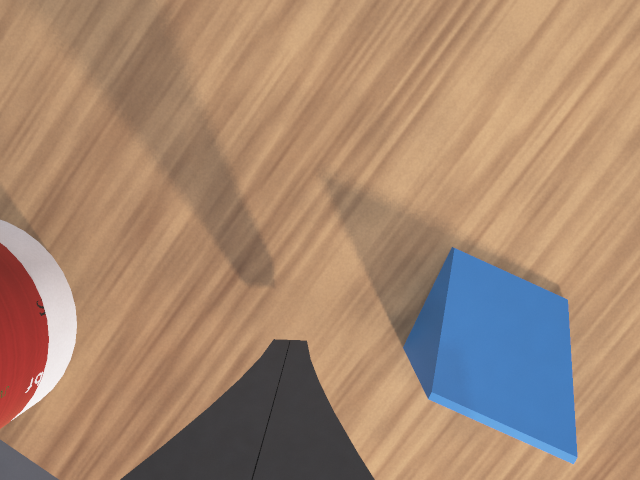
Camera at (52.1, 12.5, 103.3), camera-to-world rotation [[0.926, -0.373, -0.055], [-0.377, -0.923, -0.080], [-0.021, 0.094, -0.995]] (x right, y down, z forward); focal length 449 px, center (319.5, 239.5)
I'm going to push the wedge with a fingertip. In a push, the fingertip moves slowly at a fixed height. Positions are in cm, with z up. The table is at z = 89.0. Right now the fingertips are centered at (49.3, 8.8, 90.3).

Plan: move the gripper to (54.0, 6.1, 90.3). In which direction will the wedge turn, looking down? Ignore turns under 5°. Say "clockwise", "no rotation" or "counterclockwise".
counterclockwise
